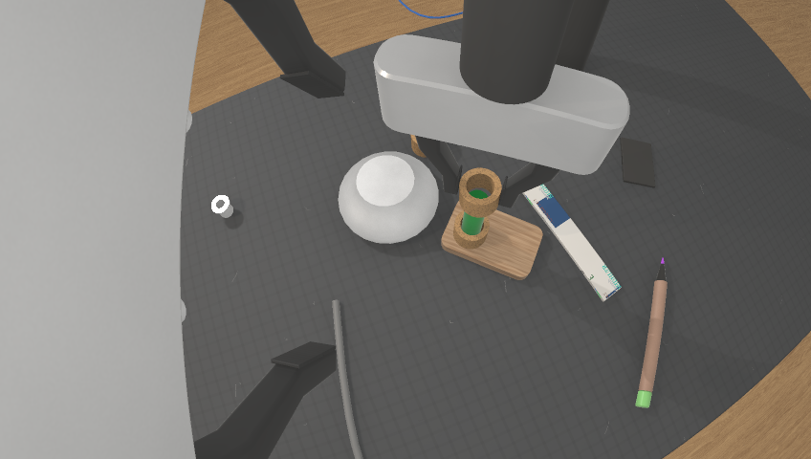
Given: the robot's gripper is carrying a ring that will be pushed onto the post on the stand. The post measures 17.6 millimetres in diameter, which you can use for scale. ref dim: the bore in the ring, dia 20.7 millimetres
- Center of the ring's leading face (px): [479, 199]
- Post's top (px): [477, 200]
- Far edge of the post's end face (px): [479, 190]
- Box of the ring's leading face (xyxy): [459, 182, 499, 217]
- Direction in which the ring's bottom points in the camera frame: [0.11, 0.41, 0.91]
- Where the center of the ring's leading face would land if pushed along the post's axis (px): [478, 201]
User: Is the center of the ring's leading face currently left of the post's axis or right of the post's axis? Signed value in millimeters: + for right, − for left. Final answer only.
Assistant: 1.1
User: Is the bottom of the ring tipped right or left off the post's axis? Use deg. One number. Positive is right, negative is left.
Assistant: 4
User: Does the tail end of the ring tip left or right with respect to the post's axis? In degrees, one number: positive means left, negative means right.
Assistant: 4
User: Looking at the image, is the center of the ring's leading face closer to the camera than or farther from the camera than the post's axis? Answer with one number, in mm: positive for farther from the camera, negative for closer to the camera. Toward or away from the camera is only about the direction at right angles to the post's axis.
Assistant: -0.8
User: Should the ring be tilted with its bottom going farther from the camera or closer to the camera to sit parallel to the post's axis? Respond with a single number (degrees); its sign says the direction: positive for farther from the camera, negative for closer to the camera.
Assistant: 0
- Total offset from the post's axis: 1.3 mm
